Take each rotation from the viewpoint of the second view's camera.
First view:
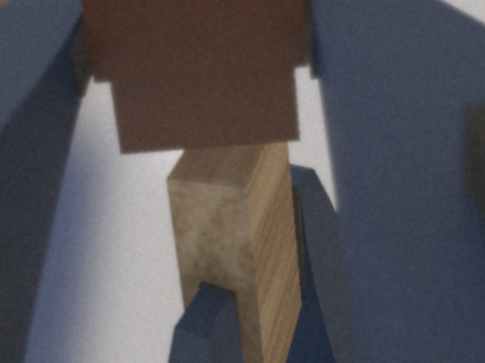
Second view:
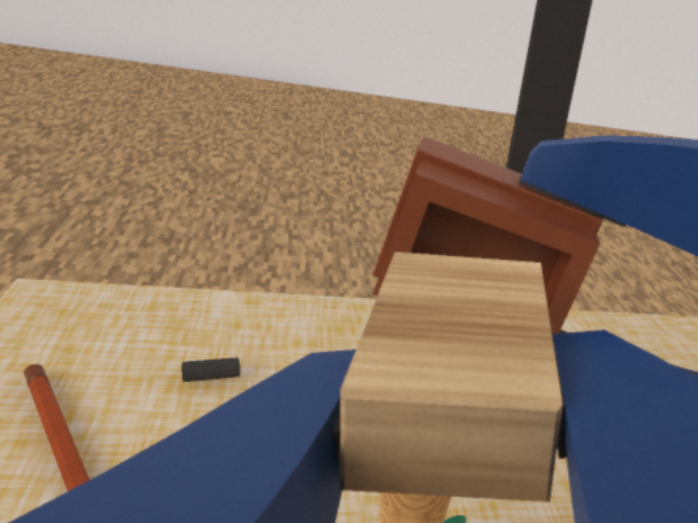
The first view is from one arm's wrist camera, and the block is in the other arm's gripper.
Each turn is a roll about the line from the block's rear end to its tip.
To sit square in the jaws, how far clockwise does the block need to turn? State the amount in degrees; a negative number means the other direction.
-9
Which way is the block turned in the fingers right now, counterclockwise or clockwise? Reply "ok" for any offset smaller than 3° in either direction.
clockwise
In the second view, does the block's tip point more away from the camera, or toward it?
away
